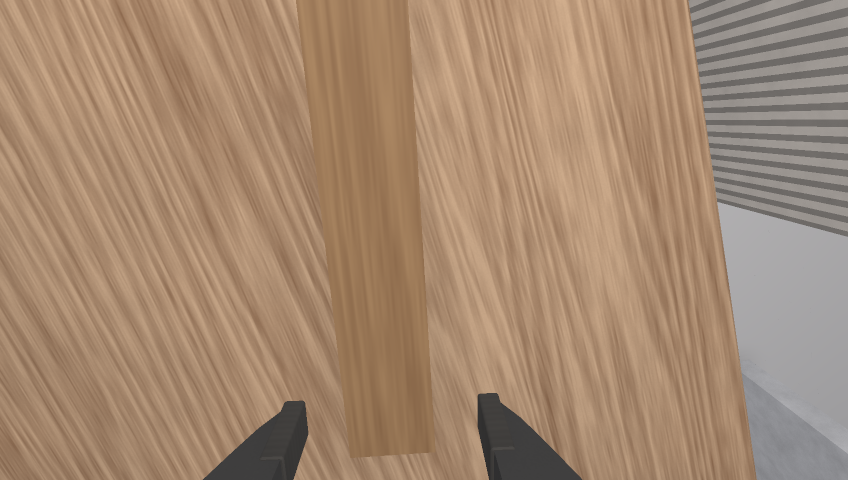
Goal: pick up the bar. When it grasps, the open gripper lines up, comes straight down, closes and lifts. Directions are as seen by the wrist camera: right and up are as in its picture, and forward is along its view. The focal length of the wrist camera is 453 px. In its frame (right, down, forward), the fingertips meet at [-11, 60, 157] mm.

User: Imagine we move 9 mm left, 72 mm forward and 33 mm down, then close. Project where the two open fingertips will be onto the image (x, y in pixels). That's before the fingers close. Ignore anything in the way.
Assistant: [325, 427] and [442, 422]

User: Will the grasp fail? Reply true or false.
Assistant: false

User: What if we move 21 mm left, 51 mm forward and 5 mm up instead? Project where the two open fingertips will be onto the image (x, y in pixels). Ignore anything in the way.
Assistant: [289, 363] and [418, 358]
